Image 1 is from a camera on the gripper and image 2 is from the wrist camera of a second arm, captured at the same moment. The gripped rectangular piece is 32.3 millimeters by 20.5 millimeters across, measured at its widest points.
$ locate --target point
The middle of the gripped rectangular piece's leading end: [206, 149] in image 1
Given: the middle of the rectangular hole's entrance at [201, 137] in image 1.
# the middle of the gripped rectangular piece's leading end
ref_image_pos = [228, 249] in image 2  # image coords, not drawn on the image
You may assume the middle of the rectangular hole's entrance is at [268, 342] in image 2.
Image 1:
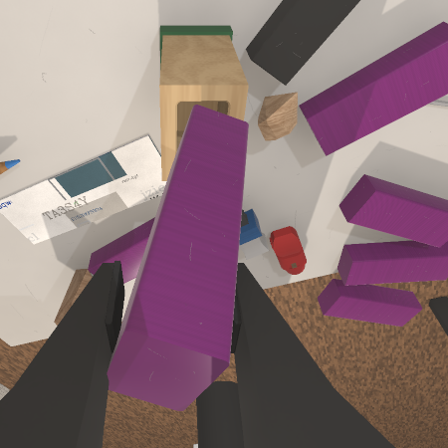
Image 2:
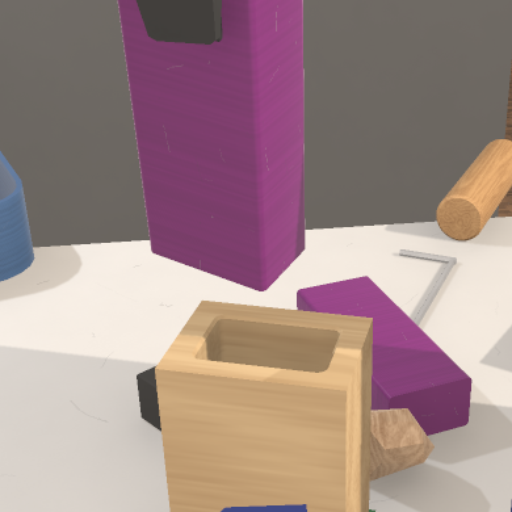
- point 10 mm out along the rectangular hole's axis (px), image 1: [202, 149]
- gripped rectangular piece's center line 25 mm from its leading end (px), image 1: [197, 193]
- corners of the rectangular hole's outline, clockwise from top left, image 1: [177, 102], [229, 102], [222, 169], [176, 169]
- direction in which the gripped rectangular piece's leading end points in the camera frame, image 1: [0.19, -0.68, 0.71]
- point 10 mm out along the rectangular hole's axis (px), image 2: [267, 307]
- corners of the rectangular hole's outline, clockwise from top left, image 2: [219, 315], [341, 328], [323, 371], [192, 356]
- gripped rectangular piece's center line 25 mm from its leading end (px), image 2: [222, 160]
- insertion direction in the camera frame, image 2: [-0.02, 0.86, 0.50]
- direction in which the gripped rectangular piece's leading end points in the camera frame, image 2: [-0.03, 0.75, 0.66]
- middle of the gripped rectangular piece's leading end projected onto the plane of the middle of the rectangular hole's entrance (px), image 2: [233, 337]
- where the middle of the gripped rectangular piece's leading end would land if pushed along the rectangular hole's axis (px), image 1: [202, 118]

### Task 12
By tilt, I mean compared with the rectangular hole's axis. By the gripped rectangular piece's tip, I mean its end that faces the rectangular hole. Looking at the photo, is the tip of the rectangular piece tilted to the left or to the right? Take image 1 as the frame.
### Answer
To the right.

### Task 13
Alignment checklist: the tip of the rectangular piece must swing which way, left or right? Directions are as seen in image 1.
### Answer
left

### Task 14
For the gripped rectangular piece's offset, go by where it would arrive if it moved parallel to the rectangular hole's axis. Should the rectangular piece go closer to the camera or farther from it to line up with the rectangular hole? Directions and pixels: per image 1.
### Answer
Farther

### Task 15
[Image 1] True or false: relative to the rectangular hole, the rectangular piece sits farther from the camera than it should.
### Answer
False

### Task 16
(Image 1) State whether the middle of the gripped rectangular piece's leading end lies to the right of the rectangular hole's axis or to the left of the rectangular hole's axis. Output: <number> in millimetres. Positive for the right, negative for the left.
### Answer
2

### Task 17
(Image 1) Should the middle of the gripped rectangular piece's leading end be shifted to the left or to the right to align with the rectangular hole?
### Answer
left

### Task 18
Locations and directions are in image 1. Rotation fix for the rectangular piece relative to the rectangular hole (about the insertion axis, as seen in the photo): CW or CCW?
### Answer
CCW

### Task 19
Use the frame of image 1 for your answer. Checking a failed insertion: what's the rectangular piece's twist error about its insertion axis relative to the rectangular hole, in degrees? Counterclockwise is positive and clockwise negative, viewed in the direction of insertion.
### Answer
-16°

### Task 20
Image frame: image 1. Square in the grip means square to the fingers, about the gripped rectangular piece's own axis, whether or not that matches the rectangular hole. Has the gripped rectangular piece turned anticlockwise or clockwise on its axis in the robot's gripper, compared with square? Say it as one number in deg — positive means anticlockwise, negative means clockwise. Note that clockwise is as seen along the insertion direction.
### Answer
-16

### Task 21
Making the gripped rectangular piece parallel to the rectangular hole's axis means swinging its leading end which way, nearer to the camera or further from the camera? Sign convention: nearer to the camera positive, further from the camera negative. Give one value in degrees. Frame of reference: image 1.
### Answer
-1
